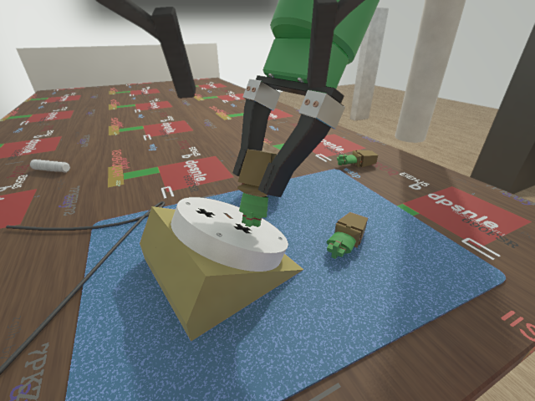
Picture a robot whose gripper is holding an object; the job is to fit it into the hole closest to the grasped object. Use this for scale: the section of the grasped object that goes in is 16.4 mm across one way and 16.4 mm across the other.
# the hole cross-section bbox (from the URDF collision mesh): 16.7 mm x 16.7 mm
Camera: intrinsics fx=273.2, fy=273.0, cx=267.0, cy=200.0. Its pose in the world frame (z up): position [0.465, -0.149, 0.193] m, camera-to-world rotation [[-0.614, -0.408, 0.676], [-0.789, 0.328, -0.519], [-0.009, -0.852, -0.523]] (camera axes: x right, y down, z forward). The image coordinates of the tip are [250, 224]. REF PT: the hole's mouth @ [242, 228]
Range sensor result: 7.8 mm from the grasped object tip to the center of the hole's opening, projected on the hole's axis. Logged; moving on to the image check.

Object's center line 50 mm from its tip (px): [259, 168]
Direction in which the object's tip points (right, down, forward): [-0.16, 0.97, 0.20]
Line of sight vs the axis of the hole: 71°
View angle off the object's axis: 73°
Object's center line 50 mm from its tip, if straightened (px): [272, 172]
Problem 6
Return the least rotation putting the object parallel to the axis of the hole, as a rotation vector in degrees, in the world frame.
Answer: [10, -8, -5]
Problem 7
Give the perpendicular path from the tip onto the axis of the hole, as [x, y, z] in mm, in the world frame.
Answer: [7.4, 0.3, 0.2]
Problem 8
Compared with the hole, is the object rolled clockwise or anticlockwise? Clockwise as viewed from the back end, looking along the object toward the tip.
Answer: Anticlockwise
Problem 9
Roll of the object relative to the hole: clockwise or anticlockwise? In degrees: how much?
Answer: Anticlockwise, 30°
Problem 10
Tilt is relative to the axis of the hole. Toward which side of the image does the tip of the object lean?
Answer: Right
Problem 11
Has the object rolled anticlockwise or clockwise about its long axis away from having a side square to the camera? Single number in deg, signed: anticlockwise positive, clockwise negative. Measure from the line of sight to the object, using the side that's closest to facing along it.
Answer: -19
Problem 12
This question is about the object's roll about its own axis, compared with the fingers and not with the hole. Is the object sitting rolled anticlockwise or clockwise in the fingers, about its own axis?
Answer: Anticlockwise
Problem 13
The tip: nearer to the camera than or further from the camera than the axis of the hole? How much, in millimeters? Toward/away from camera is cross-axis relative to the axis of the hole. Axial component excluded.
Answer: Can't tell exactly from this view: somewhere between 11.0 mm nearer and 1.0 mm further. I'd look again from closer, or from another side.
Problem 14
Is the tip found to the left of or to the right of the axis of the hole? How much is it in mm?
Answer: Right, 5.4 mm
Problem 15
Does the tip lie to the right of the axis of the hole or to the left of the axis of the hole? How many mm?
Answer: Right, 5.4 mm
